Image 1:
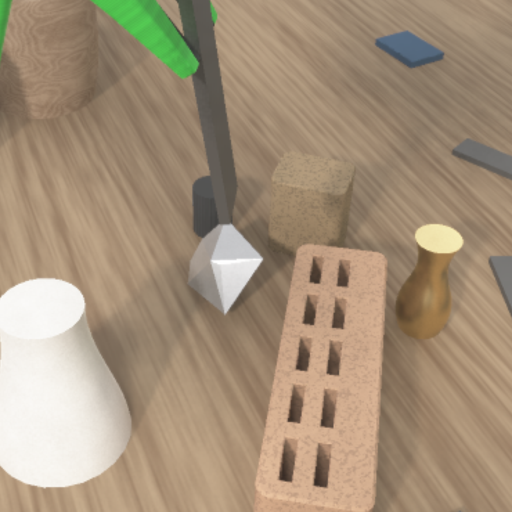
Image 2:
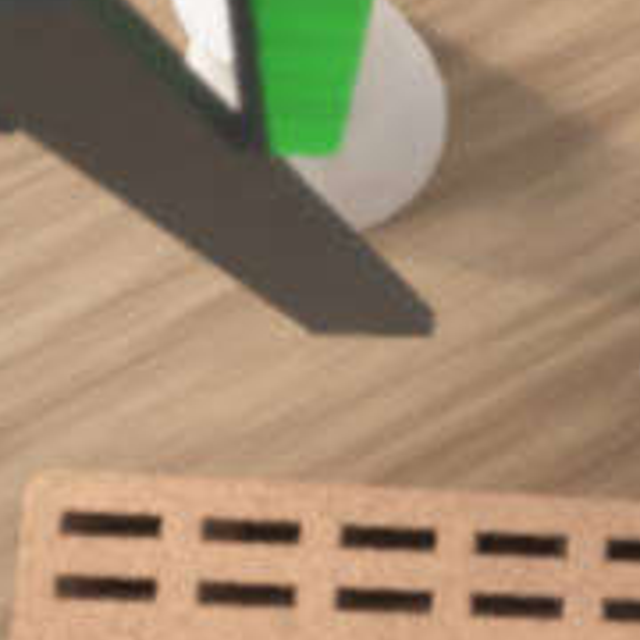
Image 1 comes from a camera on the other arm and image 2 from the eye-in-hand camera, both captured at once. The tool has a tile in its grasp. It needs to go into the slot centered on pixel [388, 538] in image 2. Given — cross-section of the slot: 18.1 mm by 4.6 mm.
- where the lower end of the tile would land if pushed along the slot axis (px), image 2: (403, 378)
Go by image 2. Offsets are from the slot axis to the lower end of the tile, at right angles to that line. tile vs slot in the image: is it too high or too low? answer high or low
high
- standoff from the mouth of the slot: 65 mm
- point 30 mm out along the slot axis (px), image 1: (310, 295)
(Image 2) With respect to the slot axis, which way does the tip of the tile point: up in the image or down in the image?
down
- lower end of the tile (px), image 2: (375, 324)
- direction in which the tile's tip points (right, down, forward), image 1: [0.12, 0.59, 0.80]
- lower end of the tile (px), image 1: (228, 205)
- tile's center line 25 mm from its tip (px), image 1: (220, 153)
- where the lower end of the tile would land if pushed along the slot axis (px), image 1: (226, 340)
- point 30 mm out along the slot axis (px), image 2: (375, 540)
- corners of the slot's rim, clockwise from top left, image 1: (300, 335), (312, 337), (307, 370), (295, 369)
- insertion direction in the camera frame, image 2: [-0.12, 0.08, 0.99]
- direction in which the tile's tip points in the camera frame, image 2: [0.11, 0.18, 0.98]
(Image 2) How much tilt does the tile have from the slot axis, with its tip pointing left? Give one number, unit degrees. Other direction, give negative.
-13
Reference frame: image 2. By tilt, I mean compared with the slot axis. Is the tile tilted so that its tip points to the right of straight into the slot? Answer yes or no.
yes
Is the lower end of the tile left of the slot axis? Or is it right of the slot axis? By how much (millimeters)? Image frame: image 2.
2 mm right
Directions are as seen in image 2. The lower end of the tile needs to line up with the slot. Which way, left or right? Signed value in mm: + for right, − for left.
-2
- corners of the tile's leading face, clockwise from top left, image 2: (317, 311), (436, 311), (434, 337), (315, 336)
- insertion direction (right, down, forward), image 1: [-0.01, 0.75, 0.66]
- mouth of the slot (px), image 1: (304, 352)
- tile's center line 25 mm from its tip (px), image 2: (311, 271)
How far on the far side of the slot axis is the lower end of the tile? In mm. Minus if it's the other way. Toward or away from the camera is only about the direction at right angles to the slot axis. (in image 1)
+4
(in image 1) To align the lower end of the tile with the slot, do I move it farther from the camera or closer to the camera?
closer
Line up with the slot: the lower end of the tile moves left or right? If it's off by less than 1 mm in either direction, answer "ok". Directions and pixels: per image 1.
right
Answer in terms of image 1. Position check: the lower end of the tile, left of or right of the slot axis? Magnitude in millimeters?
30 mm left
